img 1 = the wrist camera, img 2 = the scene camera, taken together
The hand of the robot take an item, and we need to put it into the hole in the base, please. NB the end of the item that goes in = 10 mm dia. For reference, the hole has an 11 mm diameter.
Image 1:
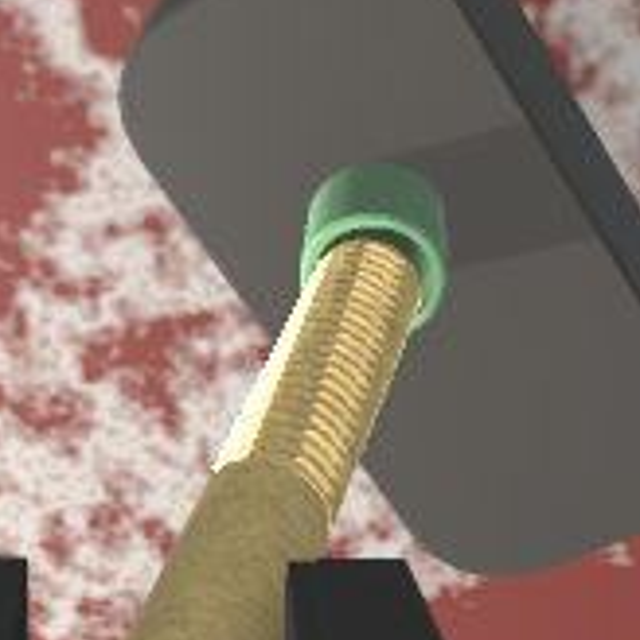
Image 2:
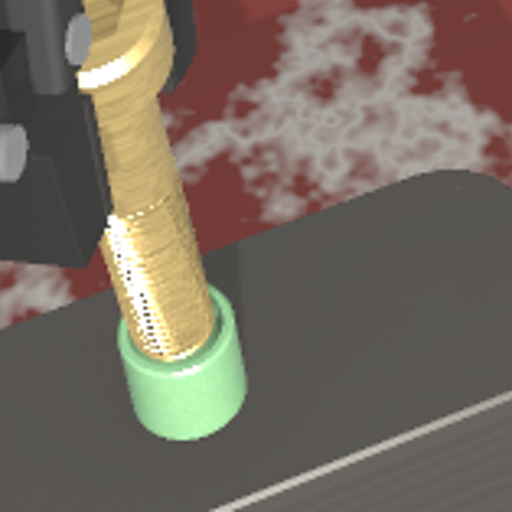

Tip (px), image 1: (369, 283)
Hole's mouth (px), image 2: (175, 325)
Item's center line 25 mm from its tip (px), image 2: (140, 214)
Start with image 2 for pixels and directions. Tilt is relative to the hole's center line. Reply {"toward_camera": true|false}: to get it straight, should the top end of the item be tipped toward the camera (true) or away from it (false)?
{"toward_camera": false}
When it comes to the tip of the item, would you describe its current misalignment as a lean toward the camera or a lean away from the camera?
Away
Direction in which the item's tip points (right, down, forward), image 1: [0.35, -0.50, 0.79]
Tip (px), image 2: (171, 321)
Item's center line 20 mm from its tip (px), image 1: (312, 408)
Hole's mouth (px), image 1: (372, 279)
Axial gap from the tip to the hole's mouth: 1.0 mm
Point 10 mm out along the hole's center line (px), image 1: (369, 334)
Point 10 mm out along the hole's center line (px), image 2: (162, 268)
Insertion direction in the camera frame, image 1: [0.17, -0.46, 0.87]
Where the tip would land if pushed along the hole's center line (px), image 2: (173, 327)
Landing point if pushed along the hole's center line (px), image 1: (369, 278)
